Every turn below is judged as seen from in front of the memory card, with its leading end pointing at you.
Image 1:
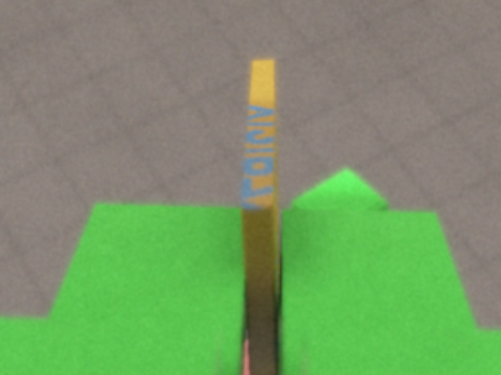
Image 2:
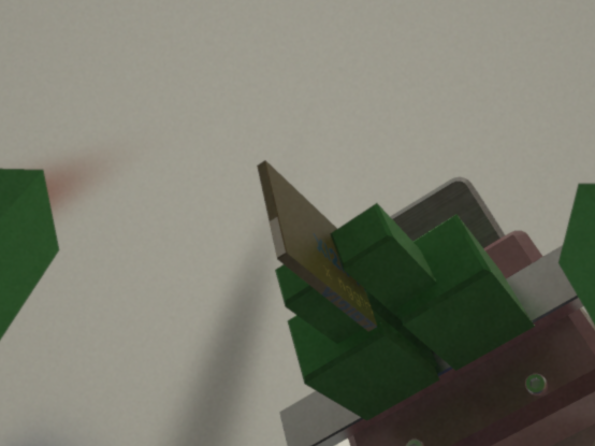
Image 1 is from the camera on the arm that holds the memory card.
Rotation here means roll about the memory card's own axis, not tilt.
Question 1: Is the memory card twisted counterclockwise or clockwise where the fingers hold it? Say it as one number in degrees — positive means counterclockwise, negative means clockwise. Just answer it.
-3

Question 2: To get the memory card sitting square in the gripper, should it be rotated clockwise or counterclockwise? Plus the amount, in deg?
counterclockwise, 3 degrees
